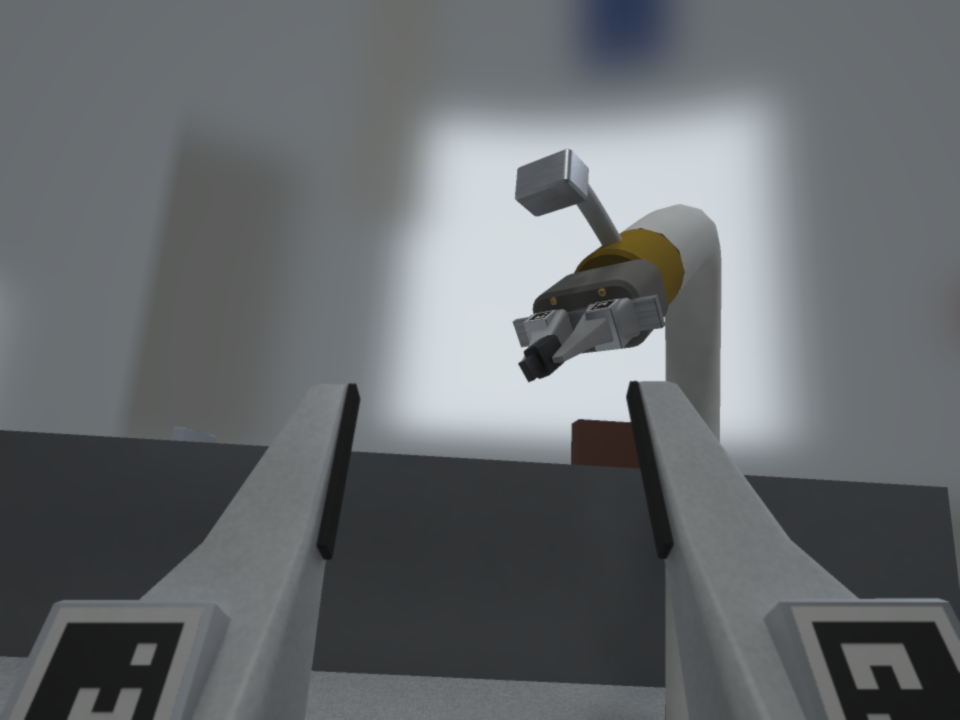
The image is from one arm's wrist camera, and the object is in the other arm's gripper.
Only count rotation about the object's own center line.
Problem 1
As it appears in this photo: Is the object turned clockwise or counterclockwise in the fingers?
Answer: Counterclockwise

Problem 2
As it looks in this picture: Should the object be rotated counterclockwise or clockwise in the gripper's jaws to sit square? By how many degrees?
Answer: Clockwise, 14°

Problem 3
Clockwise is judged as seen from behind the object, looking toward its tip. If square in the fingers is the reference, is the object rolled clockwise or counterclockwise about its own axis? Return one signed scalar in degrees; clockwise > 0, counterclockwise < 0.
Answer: 14

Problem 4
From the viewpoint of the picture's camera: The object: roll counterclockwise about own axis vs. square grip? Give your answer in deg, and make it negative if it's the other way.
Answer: 14
